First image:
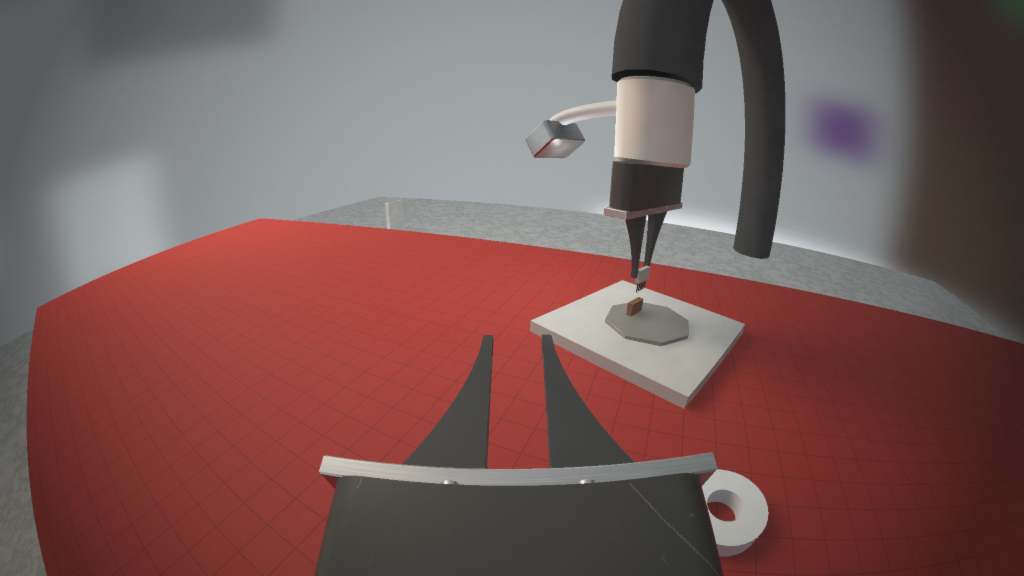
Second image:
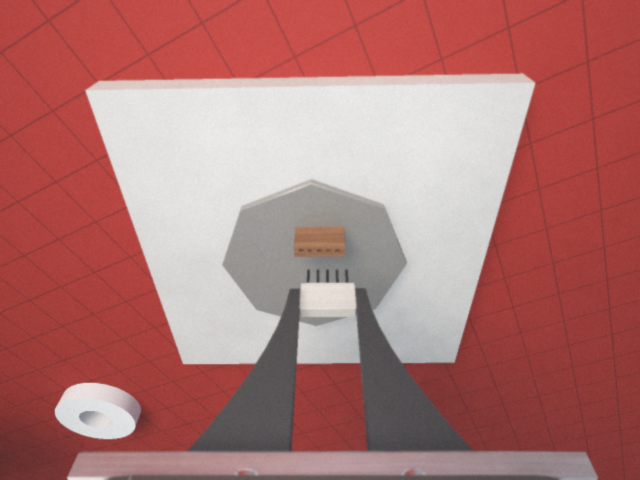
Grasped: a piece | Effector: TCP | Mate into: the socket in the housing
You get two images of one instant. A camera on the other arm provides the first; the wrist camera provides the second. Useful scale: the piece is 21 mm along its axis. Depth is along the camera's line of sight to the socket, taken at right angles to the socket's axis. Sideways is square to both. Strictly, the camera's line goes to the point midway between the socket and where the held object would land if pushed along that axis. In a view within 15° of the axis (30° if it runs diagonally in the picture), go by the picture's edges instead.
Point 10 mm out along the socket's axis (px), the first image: [637, 290]
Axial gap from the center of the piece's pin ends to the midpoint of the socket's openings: 9.8 mm
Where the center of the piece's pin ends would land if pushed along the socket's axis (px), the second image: [327, 253]
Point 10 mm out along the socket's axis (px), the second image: [319, 267]

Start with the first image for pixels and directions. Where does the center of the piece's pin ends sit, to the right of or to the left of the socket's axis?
Right

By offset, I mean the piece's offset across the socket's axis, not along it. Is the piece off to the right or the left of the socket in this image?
The right
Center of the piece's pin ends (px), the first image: [640, 290]
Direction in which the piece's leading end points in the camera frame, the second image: [0.01, -0.61, 0.80]
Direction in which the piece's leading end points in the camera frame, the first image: [-0.01, 0.92, 0.39]
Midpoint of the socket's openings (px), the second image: [319, 250]
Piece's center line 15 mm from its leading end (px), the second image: [327, 299]
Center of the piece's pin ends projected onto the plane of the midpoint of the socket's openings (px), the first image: [638, 300]

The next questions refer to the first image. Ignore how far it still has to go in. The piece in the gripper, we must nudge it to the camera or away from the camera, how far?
To the camera, 2.1 mm.

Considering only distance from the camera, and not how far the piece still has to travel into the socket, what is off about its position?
It is too far from the camera

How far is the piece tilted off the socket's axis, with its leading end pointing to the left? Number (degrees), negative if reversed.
0
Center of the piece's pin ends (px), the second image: [327, 270]
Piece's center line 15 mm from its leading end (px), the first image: [642, 274]
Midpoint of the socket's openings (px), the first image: [635, 300]
